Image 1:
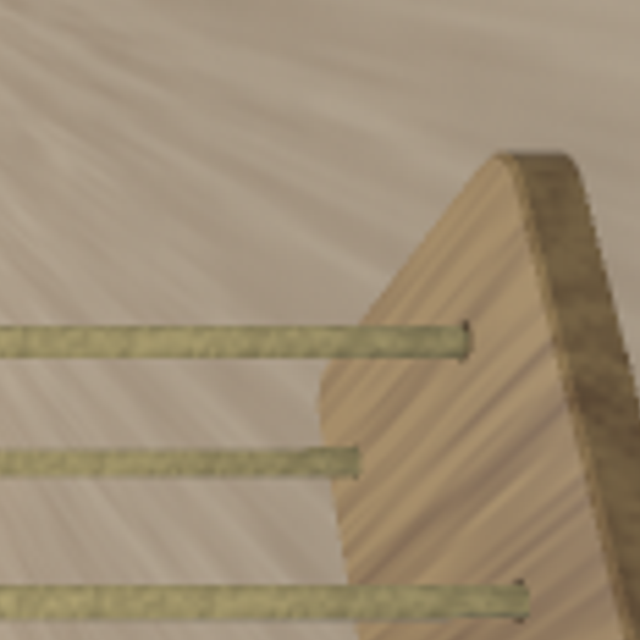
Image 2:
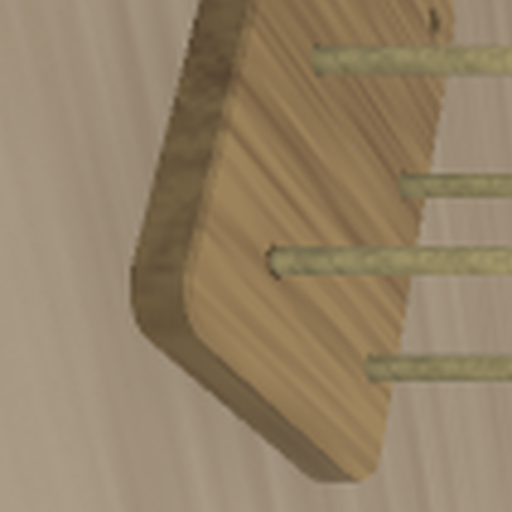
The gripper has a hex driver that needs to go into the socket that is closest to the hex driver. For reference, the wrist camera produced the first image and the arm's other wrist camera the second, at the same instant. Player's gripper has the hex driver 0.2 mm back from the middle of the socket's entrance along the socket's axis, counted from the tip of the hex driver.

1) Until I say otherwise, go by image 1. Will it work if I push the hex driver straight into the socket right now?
Yes. It's lined up and straight, so push it straight in.

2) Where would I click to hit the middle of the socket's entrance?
(463, 341)

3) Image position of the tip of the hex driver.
(461, 341)

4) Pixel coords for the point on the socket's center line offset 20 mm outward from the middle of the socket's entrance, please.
(249, 341)

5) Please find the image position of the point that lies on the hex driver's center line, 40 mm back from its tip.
(33, 342)

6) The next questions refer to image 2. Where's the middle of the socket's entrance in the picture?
(275, 261)

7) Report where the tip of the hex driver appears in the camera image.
(276, 261)

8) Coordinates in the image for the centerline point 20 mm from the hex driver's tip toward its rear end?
(465, 261)

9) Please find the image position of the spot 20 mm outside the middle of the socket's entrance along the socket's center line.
(463, 261)

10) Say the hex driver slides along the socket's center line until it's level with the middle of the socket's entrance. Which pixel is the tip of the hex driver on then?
(275, 261)

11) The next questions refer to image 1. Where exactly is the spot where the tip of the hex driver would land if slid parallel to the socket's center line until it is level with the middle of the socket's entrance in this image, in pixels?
(463, 341)
